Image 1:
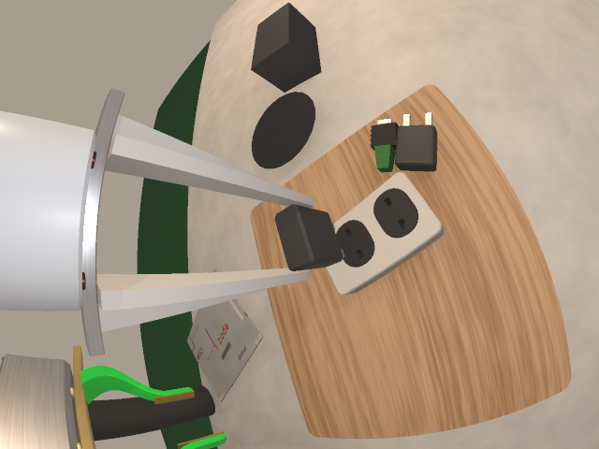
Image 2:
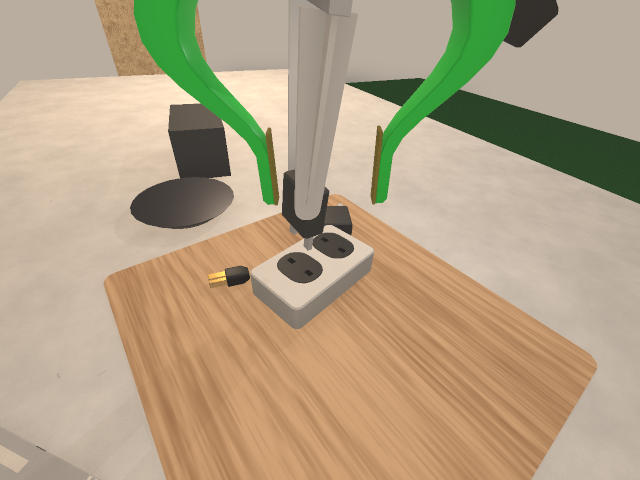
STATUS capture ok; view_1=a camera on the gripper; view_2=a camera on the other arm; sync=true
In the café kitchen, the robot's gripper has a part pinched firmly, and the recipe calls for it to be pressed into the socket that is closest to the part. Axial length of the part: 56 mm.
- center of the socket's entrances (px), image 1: (354, 243)
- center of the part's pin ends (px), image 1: (336, 240)
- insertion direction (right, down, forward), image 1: [0.63, 0.15, 0.76]
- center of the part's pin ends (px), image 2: (300, 240)
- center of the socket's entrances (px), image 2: (299, 266)
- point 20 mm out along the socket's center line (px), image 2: (299, 249)
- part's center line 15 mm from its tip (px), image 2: (301, 225)
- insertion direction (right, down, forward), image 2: [-0.04, 0.79, 0.61]
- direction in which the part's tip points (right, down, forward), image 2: [-0.11, 0.75, 0.65]
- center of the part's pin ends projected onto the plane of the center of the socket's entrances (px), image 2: (300, 266)
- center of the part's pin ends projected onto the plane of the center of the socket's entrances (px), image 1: (354, 243)
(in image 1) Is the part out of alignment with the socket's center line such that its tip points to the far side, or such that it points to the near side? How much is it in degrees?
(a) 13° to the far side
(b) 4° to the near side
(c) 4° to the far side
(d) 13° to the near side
c
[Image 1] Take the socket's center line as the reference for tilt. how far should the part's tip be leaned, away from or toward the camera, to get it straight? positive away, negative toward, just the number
-4°
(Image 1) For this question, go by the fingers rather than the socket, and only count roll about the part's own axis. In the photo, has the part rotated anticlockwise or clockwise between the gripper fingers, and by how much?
It has rotated 25° anticlockwise between the fingers.
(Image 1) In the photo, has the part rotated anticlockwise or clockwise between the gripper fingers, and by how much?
It has rotated 25° anticlockwise between the fingers.
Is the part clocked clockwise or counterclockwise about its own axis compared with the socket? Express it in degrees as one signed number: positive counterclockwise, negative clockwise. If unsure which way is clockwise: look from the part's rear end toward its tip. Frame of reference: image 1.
-12
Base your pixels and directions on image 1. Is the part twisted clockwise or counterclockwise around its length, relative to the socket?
clockwise
